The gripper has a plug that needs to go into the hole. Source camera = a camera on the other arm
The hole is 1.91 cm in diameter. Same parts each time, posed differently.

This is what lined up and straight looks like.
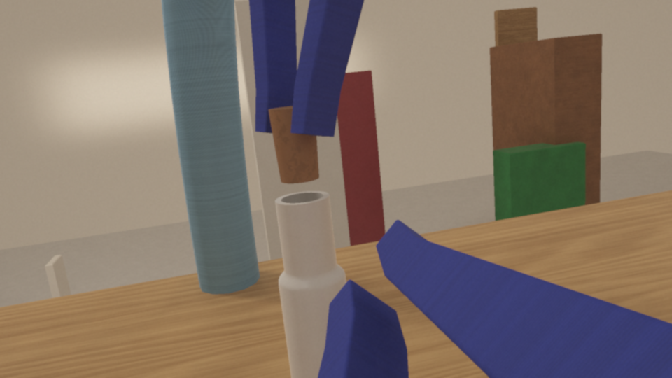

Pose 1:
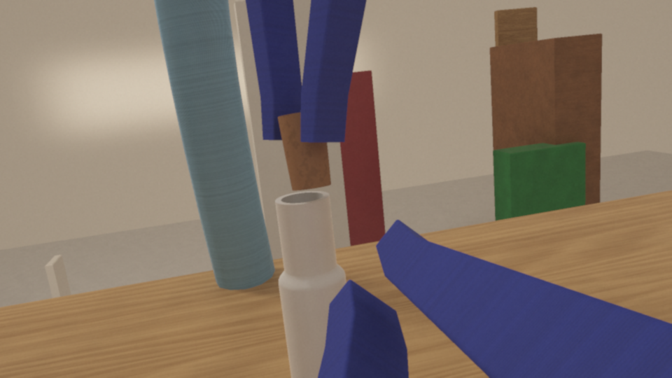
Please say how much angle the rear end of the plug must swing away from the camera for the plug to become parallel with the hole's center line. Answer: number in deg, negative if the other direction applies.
-8
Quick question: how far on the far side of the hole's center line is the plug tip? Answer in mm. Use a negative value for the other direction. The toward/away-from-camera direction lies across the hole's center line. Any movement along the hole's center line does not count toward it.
-6.7
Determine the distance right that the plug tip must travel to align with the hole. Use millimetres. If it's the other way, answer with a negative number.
-4.6
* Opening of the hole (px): x=302, y=197

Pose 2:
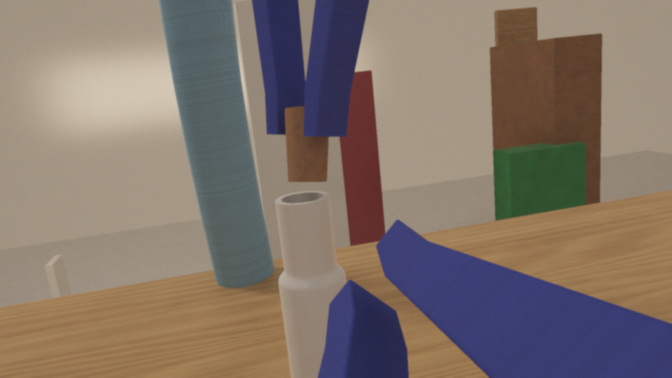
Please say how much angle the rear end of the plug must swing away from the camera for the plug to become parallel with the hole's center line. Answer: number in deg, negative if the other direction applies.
-11
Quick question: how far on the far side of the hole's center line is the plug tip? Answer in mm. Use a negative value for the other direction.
-2.0
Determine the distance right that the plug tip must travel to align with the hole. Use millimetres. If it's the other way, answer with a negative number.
-3.1
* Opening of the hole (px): x=302, y=197

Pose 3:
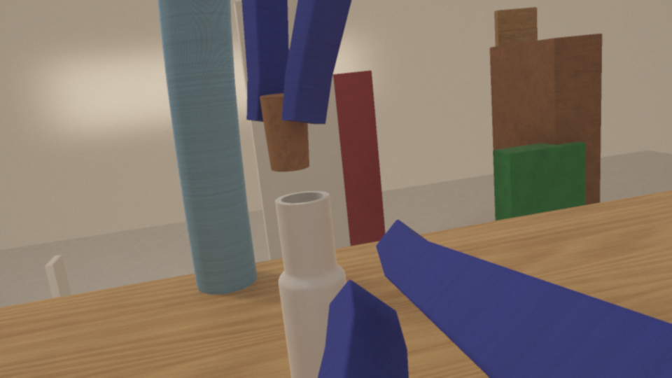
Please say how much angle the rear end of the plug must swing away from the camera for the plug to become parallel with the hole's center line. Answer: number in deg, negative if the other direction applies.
2
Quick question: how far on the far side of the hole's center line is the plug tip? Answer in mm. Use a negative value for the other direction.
0.9
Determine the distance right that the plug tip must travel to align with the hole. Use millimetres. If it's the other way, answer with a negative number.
3.7
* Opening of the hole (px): x=302, y=197

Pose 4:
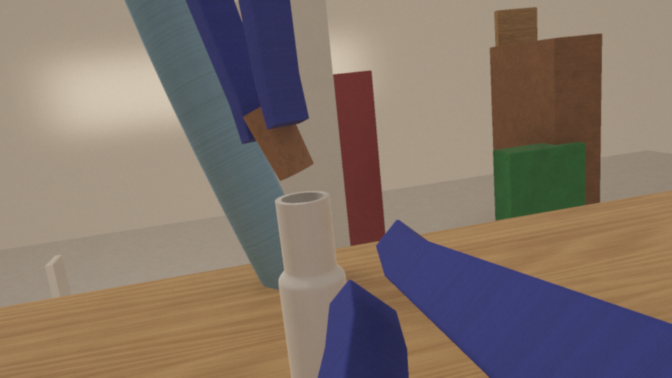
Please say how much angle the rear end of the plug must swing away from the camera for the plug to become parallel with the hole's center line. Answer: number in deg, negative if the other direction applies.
-6
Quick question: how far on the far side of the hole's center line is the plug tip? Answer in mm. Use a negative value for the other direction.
1.5
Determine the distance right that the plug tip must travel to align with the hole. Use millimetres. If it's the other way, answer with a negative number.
1.0
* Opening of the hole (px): x=302, y=197
